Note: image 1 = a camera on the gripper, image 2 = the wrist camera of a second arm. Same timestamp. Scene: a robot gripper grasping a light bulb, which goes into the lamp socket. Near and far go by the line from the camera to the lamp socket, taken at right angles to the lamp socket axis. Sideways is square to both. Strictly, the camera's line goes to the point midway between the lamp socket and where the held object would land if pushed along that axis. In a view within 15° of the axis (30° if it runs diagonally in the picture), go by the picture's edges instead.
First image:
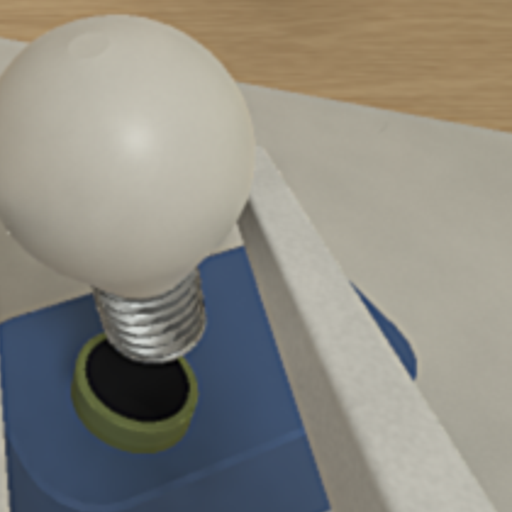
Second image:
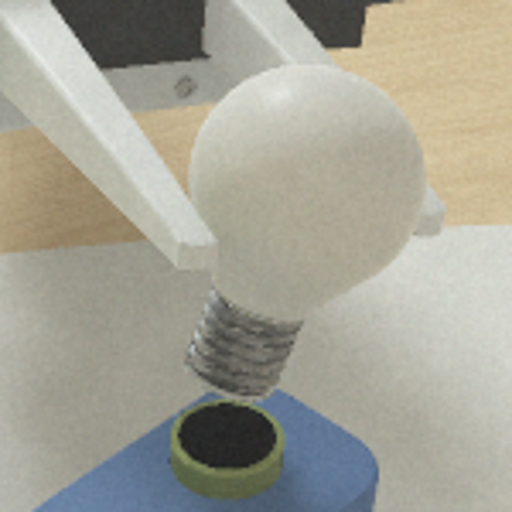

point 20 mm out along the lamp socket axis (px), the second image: (230, 349)
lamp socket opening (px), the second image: (227, 435)
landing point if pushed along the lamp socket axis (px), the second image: (225, 436)

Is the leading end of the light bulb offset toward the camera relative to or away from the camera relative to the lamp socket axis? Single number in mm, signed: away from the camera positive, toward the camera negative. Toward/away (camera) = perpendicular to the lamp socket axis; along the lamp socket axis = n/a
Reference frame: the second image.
-0.2

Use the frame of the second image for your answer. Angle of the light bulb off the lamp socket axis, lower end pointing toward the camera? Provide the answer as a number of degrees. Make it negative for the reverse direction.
11

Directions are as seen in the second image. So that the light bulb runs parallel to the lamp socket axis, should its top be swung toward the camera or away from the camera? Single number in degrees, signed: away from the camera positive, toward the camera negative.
-11
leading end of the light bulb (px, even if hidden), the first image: (154, 320)
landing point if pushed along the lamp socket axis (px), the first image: (138, 376)
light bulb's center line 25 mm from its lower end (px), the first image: (129, 216)

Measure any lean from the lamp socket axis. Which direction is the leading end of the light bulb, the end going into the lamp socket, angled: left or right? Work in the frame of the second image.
left
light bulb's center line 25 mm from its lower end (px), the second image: (277, 253)
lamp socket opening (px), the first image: (136, 376)
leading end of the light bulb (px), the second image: (228, 376)

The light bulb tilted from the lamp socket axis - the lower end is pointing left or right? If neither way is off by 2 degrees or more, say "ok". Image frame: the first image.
right

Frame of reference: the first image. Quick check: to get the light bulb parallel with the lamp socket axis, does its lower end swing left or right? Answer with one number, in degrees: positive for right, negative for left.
-17
